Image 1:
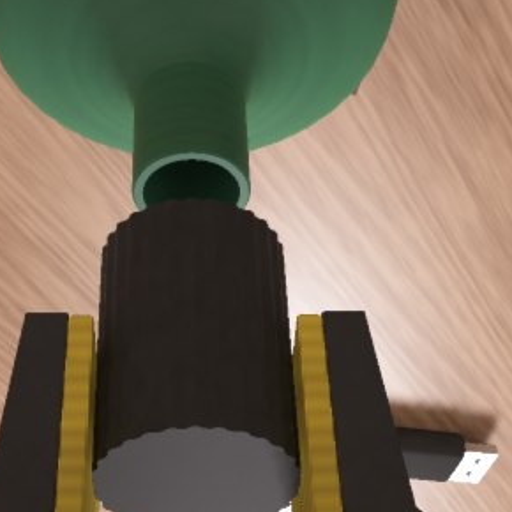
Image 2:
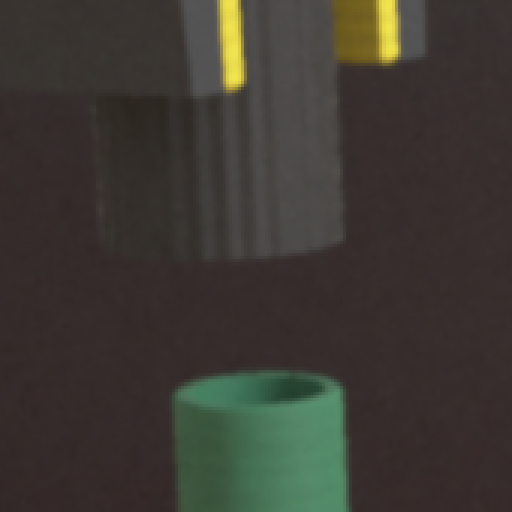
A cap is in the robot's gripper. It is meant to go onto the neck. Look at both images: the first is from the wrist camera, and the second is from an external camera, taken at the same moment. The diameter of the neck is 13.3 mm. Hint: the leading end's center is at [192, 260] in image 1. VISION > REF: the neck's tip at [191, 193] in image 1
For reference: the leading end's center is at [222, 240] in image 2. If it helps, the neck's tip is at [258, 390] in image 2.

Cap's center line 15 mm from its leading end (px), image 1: [194, 380]
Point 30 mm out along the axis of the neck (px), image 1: [195, 422]
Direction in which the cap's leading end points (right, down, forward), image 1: [0.00, -0.75, 0.67]
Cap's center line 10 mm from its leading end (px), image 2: [216, 115]
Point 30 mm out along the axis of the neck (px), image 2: [239, 14]
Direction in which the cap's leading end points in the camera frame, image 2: [0.00, 0.97, 0.23]
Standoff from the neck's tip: 12 mm
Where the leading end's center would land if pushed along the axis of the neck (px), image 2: [230, 387]
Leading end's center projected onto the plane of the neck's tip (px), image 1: [191, 177]

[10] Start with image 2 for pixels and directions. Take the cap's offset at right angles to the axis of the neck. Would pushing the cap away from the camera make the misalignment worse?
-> Yes

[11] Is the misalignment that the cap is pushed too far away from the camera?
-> Yes

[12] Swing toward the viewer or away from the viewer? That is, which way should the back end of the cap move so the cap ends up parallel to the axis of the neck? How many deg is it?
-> 0 degrees

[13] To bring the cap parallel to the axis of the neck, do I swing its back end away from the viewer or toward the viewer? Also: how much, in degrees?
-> 0 degrees

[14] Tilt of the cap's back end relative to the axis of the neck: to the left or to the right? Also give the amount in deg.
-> 0 degrees
